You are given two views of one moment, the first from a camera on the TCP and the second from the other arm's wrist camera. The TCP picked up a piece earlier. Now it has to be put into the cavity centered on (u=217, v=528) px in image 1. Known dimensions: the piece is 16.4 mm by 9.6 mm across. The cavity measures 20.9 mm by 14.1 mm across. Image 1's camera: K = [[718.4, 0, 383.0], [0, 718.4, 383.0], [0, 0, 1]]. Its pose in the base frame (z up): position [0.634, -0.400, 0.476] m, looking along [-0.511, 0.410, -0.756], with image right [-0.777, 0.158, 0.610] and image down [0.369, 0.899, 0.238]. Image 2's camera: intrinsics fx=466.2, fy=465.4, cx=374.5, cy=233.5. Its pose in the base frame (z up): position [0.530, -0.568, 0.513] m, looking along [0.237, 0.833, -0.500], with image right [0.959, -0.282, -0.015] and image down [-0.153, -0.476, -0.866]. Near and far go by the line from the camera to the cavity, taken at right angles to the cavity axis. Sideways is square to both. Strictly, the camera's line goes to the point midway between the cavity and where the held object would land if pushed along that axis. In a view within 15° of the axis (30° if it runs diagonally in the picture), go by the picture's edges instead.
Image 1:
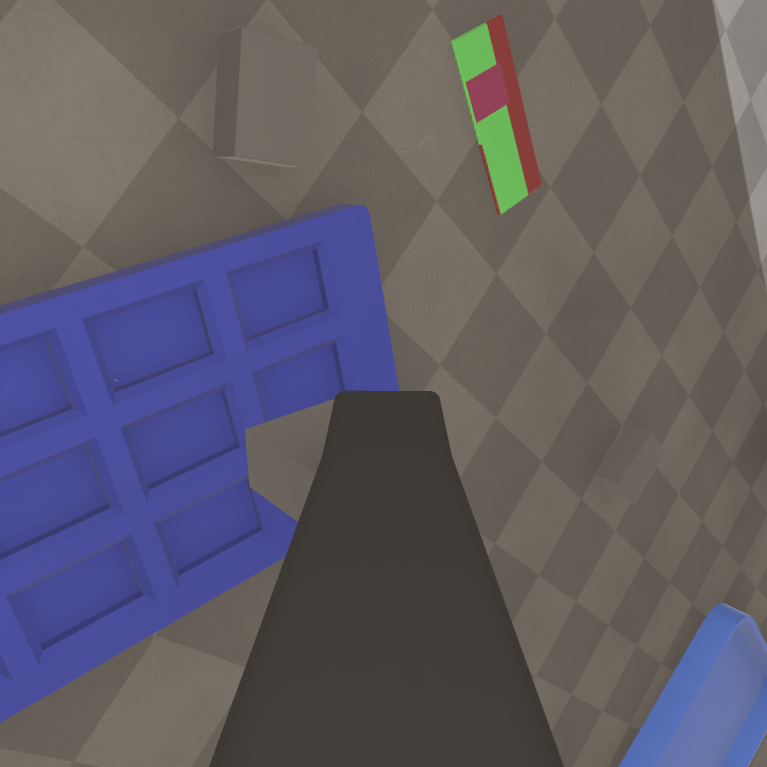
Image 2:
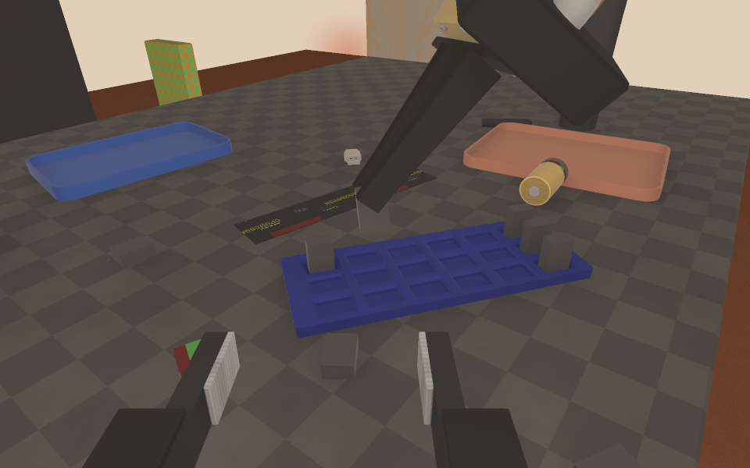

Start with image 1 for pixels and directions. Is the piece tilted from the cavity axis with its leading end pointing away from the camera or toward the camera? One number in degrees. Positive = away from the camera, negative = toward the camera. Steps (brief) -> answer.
If it were straight, the piece would be seen about 36° from end-on
It's seen about 42° from end-on
Its rear end leans 42 - 36 = 6° away from the camera, so its leading end points toward the camera
Answer: -6

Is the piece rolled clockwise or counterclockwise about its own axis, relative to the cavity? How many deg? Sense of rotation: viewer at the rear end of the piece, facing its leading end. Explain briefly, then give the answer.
Across its leading end, its midline runs from [291, 413] to [294, 468]
Matched to the cavity, that would run from [287, 414] to [297, 466]
So it's rolled about 8° clockwise
Answer: Clockwise, 8°

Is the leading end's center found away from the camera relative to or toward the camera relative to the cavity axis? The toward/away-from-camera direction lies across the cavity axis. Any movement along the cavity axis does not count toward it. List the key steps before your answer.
Image 1: leading end at [292, 441], cavity at [217, 528]
Image 2: leading end at [374, 226], cavity at [363, 256]
Let g be the gap along the axis, d the offset away from image 1's camera, and s the offset downward in image 1
s ≈ -20.2 mm
In image 1 it looks -0.6 mm out along the axis: 0.58 g + 0.81 d + 0.09 s = -0.6
In image 2 it looks 16.7 mm out along the axis: 0.84 g + 0.38 d + 0.38 s = 16.7
Solving: g = 41.9 mm, d = -28.5 mm
Answer: Toward
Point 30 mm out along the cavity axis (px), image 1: [288, 592]
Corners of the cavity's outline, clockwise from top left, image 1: [163, 524], [252, 480], [266, 532], [182, 579]
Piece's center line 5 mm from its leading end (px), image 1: [311, 452]
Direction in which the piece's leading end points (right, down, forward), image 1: [-0.66, -0.29, 0.69]
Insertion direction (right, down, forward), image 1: [-0.61, -0.24, 0.76]
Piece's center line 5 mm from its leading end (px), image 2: [373, 218]
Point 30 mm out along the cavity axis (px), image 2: [362, 217]
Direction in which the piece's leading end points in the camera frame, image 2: [0.09, 0.89, 0.44]
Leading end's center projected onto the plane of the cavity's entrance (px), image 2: [375, 287]
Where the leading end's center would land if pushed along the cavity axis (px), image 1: [182, 377]

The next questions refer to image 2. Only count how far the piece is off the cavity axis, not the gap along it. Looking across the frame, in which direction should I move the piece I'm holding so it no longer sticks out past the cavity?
To the left.

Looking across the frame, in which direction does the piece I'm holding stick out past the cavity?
To the right.
